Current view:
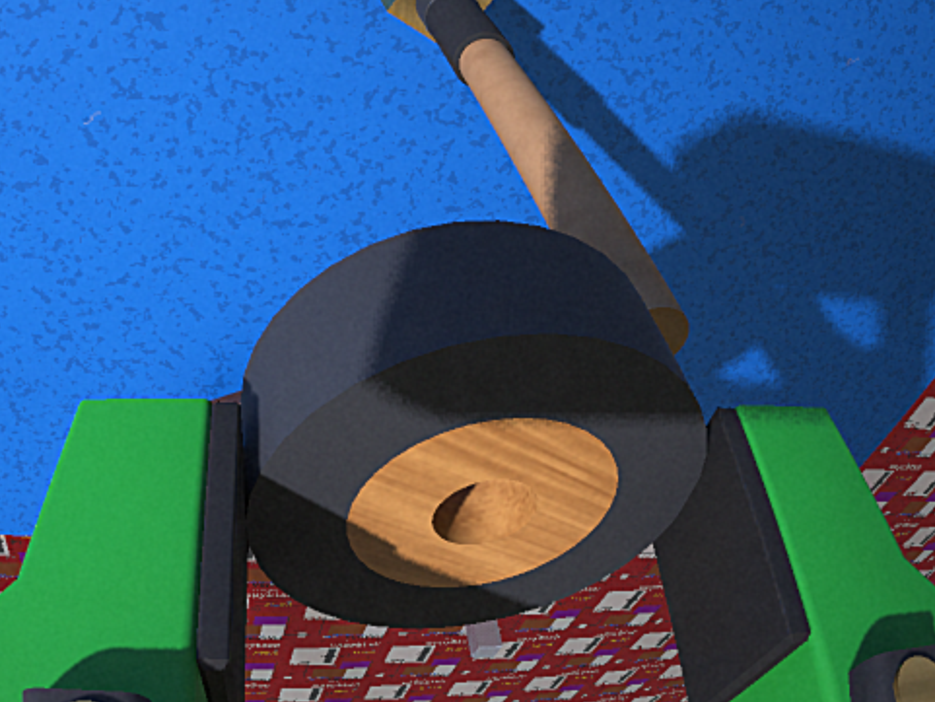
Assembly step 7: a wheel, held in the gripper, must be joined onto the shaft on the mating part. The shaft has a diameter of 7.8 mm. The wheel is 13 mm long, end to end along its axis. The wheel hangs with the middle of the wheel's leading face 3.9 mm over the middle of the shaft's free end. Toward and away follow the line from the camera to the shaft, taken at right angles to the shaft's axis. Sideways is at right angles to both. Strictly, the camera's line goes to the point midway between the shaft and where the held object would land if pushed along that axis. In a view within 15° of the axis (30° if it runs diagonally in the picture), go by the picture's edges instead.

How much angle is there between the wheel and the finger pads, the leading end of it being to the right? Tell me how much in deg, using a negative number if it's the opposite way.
-4

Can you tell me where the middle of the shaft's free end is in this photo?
(651, 339)

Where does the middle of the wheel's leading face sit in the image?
(451, 391)

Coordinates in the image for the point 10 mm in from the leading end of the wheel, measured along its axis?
(478, 486)

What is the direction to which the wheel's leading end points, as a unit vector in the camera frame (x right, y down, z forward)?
[-0.07, -0.77, 0.64]

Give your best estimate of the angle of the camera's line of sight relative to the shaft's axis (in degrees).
50

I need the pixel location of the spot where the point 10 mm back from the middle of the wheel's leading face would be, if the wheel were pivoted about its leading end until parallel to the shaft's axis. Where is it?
(477, 488)

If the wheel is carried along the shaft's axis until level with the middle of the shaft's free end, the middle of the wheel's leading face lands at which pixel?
(442, 358)
